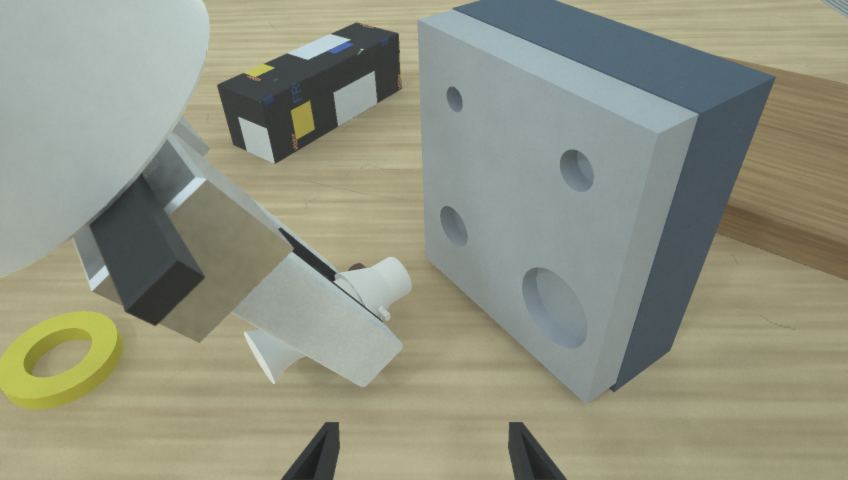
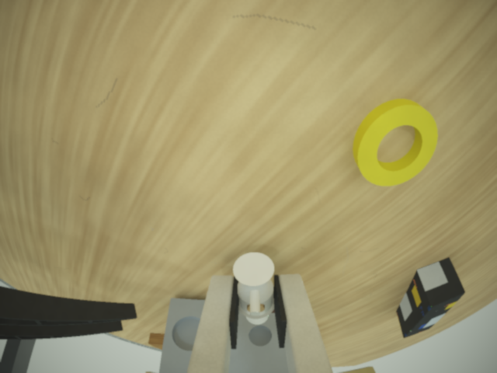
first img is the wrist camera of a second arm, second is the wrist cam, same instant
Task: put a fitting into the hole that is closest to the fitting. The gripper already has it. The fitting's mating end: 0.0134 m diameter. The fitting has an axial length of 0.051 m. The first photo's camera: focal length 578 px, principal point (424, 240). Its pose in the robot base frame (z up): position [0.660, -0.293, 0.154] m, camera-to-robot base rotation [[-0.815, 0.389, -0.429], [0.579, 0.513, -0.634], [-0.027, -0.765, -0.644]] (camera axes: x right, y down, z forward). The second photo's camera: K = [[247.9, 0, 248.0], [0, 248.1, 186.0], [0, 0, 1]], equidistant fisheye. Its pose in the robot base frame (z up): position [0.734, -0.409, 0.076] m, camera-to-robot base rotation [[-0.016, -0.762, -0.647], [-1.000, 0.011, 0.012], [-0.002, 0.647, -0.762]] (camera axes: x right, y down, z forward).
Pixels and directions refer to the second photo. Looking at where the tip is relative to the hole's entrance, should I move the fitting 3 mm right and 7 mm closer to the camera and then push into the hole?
No. Tilt the fitting's back end 3° right and 3° closer to the camera, pivoting on its tip. Then make that move, and push it straight in.
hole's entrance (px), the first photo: (453, 226)
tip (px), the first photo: (400, 274)
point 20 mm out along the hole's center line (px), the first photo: (404, 250)
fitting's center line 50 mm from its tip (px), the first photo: (261, 356)
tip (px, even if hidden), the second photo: (257, 314)
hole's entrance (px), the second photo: (260, 335)
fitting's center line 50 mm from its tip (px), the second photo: (253, 269)
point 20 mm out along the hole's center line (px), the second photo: (261, 327)
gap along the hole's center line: 24 mm
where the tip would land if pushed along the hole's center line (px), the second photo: (256, 326)
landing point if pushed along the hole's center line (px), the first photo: (457, 245)

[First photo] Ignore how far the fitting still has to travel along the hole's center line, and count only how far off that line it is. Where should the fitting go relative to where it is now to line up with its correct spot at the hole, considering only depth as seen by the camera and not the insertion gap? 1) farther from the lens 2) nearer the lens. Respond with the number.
2
